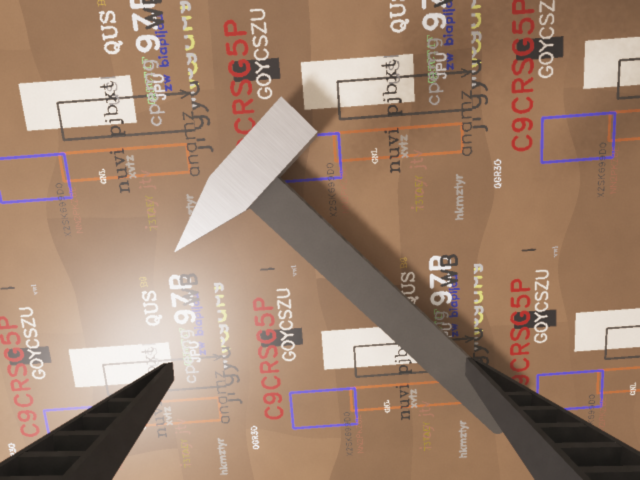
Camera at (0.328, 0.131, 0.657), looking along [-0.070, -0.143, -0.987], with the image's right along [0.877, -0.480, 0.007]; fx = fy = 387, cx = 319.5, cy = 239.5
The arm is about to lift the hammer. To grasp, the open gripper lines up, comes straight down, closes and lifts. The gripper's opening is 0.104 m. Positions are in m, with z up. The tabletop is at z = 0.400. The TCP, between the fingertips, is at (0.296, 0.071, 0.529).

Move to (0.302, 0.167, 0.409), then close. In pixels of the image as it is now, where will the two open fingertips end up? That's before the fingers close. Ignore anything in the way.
(169, 146) and (336, 144)

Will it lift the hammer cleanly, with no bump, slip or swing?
No

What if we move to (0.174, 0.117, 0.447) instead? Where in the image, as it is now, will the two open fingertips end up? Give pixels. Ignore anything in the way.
(1, 330) and (184, 328)

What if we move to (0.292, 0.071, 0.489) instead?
(198, 331) and (424, 328)
